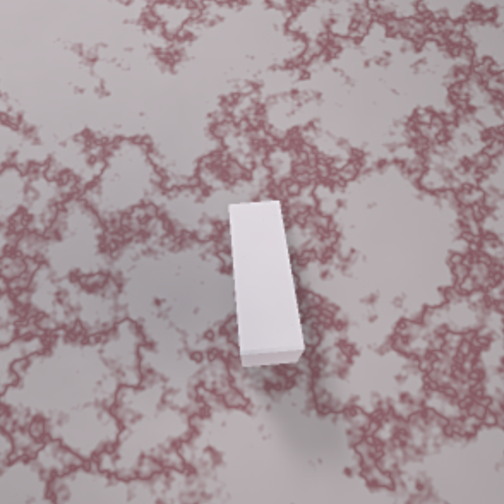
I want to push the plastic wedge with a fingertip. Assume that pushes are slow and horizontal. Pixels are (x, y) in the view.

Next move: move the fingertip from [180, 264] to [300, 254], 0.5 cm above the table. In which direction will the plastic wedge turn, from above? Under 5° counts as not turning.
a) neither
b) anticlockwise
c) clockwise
c

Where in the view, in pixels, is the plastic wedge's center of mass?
[264, 298]

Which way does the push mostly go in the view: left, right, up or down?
right
